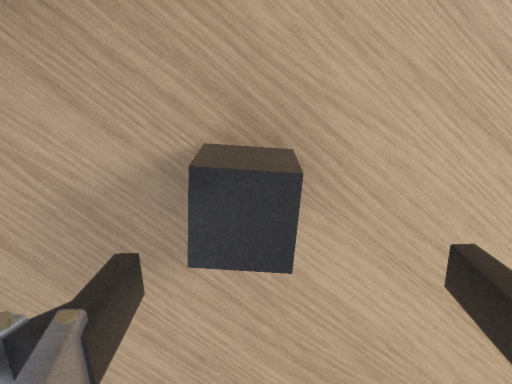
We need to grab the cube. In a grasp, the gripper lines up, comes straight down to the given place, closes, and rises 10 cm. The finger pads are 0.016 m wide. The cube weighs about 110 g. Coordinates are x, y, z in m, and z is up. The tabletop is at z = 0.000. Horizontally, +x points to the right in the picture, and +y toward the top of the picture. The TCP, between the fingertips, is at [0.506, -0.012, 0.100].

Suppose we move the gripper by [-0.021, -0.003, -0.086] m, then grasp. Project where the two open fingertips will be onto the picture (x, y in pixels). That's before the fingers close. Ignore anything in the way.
[150, 195] and [330, 190]

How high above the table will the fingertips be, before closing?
0.014 m

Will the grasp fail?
No.

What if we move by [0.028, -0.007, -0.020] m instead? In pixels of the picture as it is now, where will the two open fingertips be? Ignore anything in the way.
[233, 263] and [493, 256]

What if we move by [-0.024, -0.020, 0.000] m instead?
[78, 325] and [367, 318]

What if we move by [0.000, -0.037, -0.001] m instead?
[153, 362] and [427, 355]
